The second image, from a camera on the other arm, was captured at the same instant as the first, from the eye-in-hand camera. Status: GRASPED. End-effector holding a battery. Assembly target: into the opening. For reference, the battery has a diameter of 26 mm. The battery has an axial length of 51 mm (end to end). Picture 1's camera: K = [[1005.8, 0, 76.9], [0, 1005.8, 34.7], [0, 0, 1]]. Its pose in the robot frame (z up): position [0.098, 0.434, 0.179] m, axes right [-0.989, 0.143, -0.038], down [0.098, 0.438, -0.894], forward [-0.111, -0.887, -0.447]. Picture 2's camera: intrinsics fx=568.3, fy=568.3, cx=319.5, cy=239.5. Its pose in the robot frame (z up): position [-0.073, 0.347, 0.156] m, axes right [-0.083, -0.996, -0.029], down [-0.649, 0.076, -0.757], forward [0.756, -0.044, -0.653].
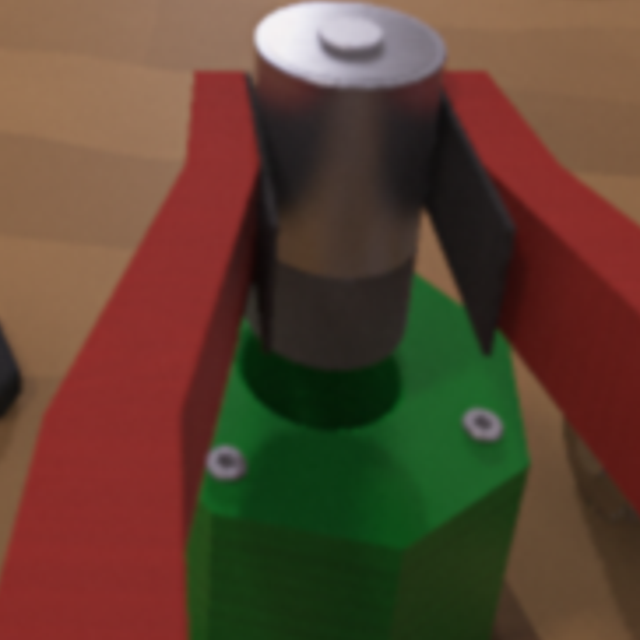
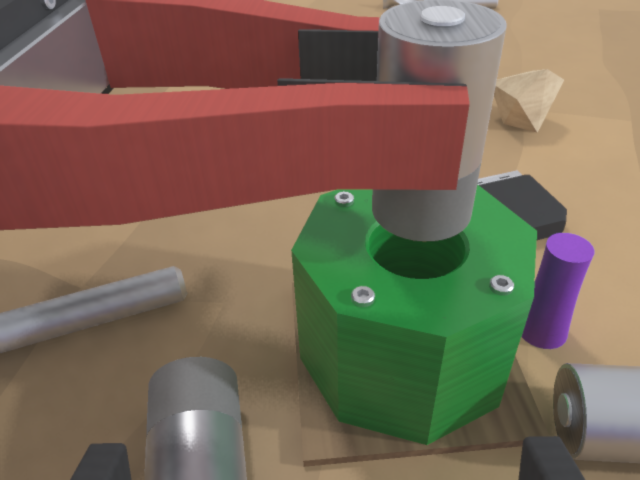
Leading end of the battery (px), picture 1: (323,311)
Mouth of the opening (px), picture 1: (320,363)
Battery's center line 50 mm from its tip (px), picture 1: (349,39)
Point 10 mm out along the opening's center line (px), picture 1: (324,318)
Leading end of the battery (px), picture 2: (421,210)
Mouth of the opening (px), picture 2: (416,242)
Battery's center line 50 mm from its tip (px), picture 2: (442,19)
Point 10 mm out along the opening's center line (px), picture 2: (419,214)
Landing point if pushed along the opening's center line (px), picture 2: (417,242)
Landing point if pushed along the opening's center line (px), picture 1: (318,363)

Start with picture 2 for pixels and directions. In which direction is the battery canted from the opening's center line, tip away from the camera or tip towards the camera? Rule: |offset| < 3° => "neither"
neither
